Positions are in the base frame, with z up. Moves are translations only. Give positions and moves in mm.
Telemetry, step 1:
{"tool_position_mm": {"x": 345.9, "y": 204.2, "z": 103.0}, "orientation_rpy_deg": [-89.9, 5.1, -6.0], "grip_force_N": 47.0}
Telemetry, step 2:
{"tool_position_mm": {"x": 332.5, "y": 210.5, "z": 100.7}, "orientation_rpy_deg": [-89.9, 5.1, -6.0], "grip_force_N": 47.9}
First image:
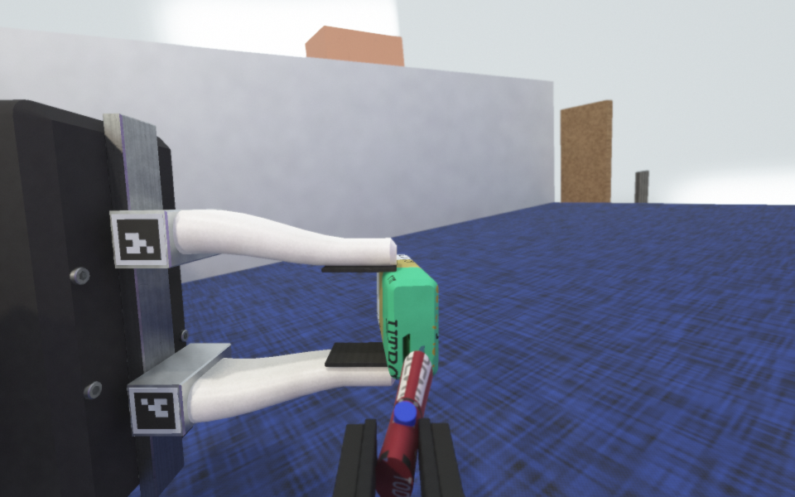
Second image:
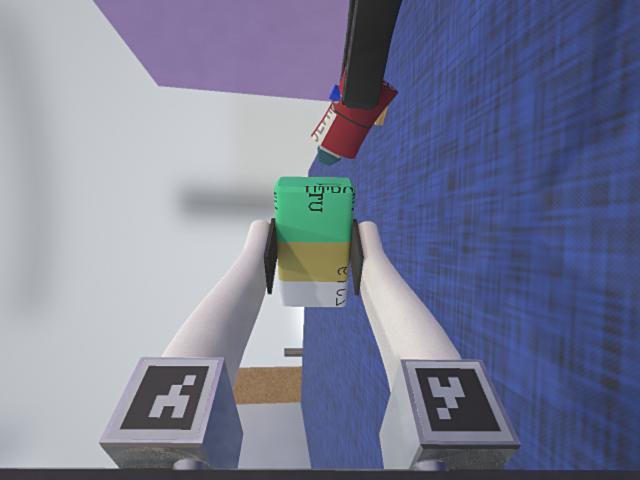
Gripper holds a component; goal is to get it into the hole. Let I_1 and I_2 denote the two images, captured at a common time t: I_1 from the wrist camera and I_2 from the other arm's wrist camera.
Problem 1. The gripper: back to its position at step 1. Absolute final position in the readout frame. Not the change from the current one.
{"x": 345.9, "y": 204.2, "z": 103.0}
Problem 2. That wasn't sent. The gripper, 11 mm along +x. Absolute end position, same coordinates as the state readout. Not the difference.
{"x": 343.5, "y": 210.5, "z": 100.7}
